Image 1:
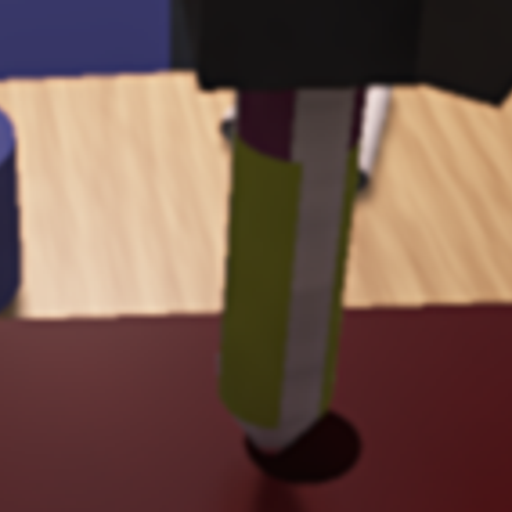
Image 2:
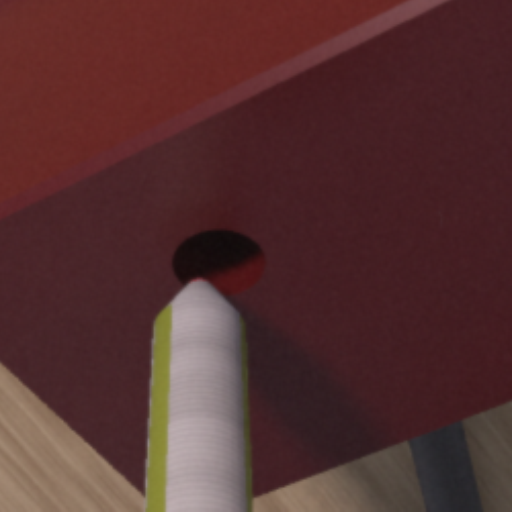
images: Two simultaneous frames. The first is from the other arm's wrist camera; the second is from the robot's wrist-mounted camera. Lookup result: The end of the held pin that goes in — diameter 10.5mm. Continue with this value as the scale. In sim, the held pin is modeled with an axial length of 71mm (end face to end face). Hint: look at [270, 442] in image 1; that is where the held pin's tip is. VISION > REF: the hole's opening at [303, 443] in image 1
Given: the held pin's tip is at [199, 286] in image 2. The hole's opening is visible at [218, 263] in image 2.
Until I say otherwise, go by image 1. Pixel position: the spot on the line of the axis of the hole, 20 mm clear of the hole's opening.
[321, 265]
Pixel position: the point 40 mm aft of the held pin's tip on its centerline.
[305, 38]
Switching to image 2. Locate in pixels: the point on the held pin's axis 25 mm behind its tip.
[198, 487]
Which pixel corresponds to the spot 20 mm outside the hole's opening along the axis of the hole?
[220, 414]
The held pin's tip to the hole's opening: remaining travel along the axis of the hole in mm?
1 mm
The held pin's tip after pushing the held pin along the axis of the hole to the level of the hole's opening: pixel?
[199, 278]
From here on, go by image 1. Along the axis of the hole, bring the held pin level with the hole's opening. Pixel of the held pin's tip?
[269, 452]
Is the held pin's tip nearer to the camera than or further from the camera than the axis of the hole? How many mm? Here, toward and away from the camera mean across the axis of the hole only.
nearer, 2 mm
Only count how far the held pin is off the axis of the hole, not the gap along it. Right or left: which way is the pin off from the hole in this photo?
It's off to the left.
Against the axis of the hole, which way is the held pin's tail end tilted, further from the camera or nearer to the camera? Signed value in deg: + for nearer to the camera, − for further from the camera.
0
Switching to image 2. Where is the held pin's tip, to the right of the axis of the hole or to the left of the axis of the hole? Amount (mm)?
left, 2 mm
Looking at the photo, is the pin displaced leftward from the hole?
Yes
